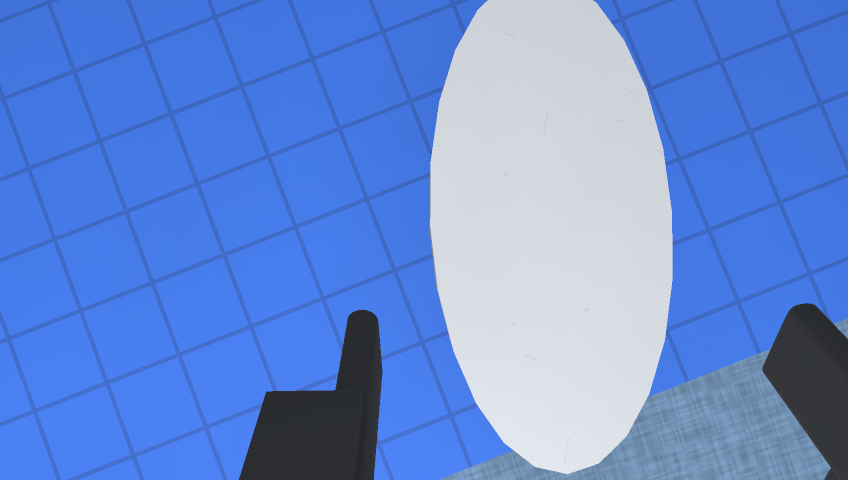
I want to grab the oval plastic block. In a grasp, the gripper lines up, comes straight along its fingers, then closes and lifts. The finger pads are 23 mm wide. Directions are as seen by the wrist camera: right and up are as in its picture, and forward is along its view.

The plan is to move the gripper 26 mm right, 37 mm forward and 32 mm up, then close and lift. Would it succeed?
No

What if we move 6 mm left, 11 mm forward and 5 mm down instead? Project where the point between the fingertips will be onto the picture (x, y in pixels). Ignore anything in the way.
(541, 352)

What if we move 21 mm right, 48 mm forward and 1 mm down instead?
(599, 315)

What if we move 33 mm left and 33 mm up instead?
(436, 202)

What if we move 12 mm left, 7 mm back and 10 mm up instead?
(532, 301)
